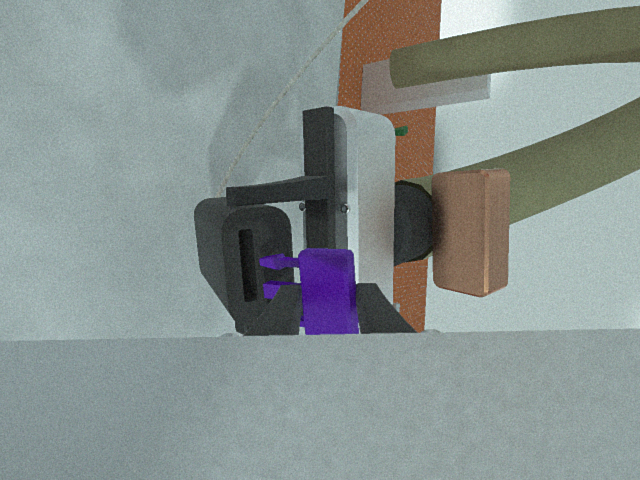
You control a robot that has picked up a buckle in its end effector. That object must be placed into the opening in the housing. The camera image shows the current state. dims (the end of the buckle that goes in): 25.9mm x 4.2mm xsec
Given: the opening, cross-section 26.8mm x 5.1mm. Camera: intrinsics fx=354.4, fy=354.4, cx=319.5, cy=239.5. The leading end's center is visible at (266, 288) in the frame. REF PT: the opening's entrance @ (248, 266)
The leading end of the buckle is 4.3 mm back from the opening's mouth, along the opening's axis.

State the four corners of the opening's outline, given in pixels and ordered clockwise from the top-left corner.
(237, 230), (252, 228), (258, 299), (244, 302)
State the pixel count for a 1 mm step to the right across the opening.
2.8
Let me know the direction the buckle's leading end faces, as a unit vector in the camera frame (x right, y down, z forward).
[-0.87, -0.01, 0.49]
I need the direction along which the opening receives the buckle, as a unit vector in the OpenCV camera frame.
[-0.46, -0.16, 0.87]
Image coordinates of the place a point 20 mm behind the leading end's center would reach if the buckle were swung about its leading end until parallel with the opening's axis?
(287, 307)
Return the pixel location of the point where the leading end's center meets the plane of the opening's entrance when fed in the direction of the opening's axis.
(262, 285)
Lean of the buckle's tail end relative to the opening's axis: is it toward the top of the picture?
yes
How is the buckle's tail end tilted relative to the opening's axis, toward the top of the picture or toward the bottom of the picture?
up
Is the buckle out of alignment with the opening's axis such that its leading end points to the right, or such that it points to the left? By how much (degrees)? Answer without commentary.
33° left
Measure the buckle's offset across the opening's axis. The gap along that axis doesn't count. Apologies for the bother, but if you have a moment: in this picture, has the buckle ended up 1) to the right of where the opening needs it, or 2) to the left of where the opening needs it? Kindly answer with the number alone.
1
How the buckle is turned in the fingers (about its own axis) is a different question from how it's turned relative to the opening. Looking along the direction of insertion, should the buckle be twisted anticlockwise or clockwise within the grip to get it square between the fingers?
clockwise
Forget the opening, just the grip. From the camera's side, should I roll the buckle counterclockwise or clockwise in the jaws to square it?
clockwise
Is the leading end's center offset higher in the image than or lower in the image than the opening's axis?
lower
